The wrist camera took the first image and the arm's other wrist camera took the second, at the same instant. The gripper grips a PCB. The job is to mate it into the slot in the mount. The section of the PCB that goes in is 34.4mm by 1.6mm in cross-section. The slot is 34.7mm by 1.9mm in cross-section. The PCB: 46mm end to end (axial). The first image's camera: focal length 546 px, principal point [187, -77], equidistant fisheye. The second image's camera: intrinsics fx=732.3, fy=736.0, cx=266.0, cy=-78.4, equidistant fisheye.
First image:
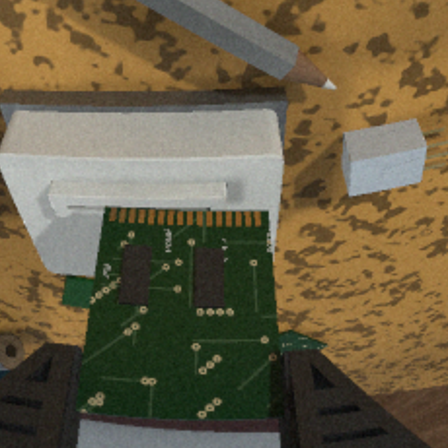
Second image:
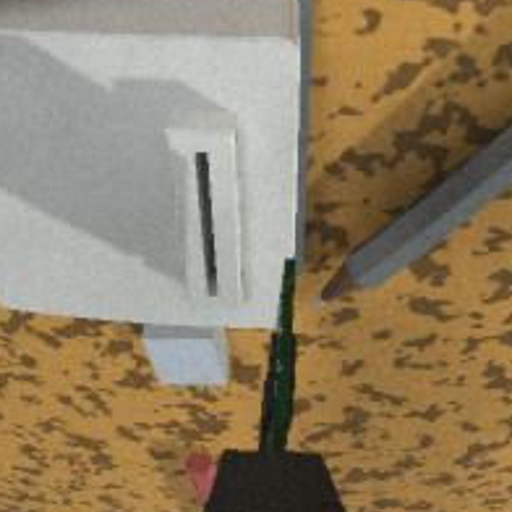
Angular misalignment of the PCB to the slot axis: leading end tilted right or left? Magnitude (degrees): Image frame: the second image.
3 deg right
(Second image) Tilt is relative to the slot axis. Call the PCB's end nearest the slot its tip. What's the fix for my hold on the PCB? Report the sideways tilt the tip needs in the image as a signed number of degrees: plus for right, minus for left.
-3°
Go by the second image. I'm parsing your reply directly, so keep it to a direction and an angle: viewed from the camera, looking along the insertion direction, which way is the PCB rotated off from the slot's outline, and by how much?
clockwise 4°
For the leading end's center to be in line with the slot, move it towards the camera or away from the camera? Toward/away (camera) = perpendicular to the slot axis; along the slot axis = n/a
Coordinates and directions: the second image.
towards
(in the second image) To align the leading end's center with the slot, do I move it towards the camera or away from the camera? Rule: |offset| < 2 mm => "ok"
towards
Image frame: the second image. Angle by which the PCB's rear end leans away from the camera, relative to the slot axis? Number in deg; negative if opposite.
0
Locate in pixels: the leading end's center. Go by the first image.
[186, 211]
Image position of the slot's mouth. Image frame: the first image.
[137, 209]
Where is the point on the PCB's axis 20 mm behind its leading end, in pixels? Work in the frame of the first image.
[183, 294]
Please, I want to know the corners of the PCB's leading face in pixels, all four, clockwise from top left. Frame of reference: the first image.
[104, 205], [268, 209], [267, 213], [105, 209]
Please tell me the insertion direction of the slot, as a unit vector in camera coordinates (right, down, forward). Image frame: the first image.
[0.02, -0.42, 0.91]
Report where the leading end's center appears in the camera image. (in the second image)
[280, 322]
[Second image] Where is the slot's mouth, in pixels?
[207, 232]
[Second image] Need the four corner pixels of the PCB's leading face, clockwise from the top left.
[285, 256], [296, 257], [277, 375], [268, 374]
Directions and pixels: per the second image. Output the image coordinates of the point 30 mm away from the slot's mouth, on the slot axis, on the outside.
[190, 397]
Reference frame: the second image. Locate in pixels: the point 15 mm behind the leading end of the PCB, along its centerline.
[275, 402]
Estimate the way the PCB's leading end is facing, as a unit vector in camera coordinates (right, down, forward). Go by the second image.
[0.06, -0.41, 0.91]
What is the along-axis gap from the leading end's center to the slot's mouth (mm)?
8.7
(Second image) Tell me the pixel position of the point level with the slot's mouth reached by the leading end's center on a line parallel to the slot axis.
[281, 281]
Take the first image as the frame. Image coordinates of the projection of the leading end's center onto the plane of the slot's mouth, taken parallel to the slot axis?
[187, 180]
